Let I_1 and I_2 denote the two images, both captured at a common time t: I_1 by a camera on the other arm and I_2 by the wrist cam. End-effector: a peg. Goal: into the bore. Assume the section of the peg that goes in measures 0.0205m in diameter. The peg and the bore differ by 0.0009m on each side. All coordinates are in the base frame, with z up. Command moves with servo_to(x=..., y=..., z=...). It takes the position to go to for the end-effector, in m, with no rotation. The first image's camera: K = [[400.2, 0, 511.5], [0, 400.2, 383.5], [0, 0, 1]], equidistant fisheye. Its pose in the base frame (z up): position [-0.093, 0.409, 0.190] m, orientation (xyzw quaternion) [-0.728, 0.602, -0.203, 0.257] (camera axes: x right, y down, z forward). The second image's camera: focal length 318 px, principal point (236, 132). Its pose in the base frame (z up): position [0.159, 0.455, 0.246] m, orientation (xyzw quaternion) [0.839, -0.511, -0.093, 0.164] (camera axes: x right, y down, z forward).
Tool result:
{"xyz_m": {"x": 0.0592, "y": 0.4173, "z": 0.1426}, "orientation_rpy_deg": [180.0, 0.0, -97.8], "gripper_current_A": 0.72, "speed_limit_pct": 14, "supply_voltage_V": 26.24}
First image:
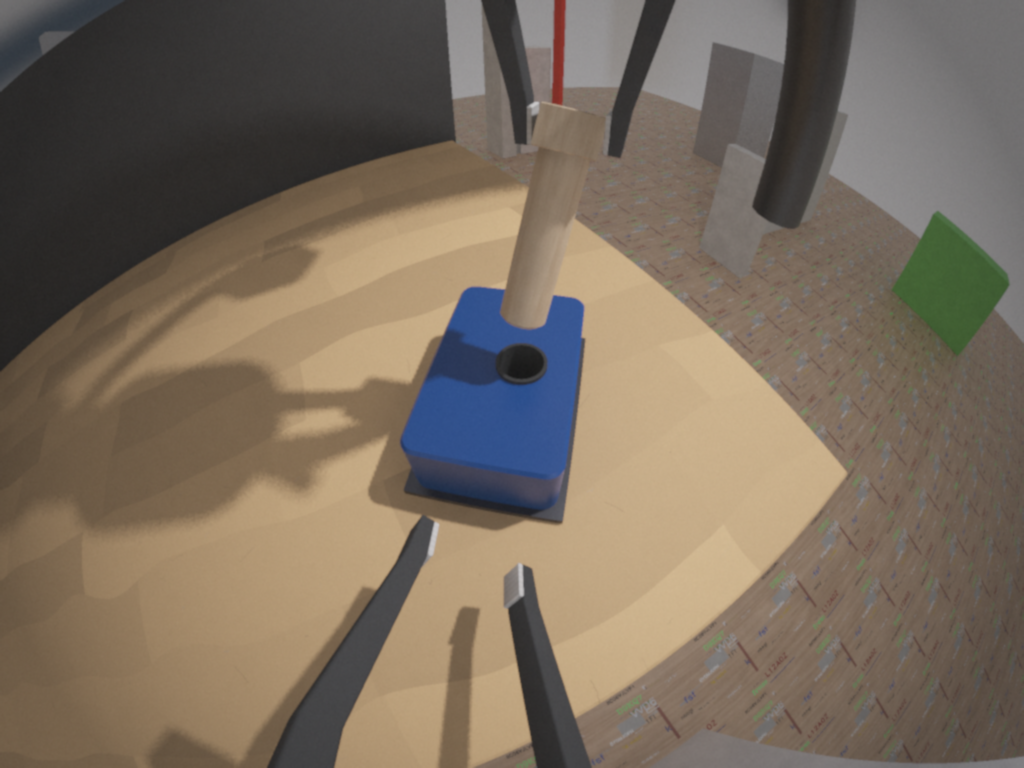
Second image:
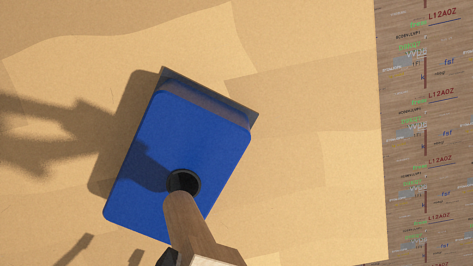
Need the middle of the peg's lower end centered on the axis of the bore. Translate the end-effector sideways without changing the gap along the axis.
servo_to(x=0.0576, y=0.4170, z=0.1426)

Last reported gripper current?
0.72 A

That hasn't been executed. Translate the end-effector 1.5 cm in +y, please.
servo_to(x=0.0592, y=0.4323, z=0.1426)
